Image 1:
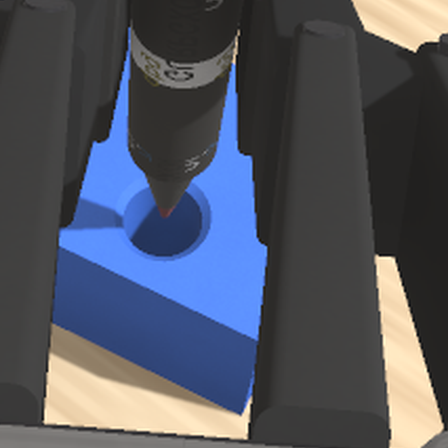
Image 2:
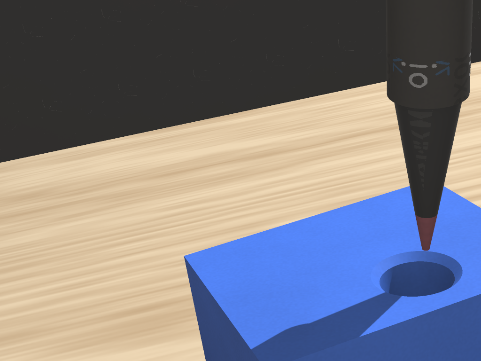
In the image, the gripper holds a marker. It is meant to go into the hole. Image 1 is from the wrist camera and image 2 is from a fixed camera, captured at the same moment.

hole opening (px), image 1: (163, 216)
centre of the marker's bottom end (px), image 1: (164, 214)
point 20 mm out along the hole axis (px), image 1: (167, 171)
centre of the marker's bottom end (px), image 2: (425, 248)
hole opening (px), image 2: (416, 272)
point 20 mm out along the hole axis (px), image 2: (408, 196)
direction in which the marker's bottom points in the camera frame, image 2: [0.08, 0.88, 0.46]
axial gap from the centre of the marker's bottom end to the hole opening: 7 mm
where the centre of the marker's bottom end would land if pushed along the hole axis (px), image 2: (428, 275)
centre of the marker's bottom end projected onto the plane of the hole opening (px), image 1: (163, 229)
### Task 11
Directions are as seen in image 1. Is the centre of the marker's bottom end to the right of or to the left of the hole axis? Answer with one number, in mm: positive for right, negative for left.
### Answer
0
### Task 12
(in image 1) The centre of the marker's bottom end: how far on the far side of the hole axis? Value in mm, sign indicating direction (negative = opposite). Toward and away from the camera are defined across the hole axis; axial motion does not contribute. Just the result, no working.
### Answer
-3
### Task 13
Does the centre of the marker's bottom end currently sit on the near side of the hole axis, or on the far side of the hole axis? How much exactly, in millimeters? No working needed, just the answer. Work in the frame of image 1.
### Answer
3 mm to the near side
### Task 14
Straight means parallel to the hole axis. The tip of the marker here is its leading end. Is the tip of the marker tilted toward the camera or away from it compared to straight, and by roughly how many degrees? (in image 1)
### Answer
Away from the camera, 6°
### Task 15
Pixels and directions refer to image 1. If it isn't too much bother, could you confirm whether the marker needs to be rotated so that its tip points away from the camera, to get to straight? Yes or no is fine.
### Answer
No
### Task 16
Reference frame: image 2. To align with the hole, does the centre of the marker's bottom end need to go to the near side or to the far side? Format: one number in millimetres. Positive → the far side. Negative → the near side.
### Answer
+2
